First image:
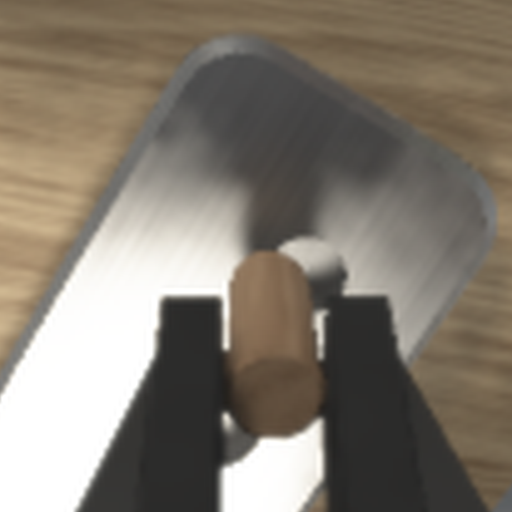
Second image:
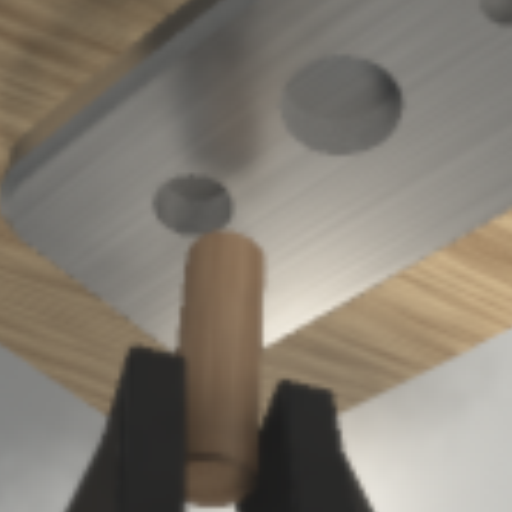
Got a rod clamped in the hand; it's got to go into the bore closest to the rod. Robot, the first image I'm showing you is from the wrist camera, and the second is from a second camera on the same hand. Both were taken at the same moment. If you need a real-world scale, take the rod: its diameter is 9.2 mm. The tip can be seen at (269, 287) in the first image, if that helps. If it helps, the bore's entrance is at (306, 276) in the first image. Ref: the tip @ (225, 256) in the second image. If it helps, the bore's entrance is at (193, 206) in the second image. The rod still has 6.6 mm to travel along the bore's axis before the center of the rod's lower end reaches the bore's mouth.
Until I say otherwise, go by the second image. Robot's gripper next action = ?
Shift the rod 4.4 mm to the left and 1.7 mm toward the viewer. Then slide it straight in.
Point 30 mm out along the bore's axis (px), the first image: (321, 366)
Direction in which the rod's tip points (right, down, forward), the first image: [0.00, -0.32, 0.95]
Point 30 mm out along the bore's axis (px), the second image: (172, 395)
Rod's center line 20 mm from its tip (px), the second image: (216, 384)
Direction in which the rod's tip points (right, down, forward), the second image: [0.07, -0.76, 0.65]
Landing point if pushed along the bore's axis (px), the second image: (228, 220)
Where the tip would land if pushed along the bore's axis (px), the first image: (268, 270)
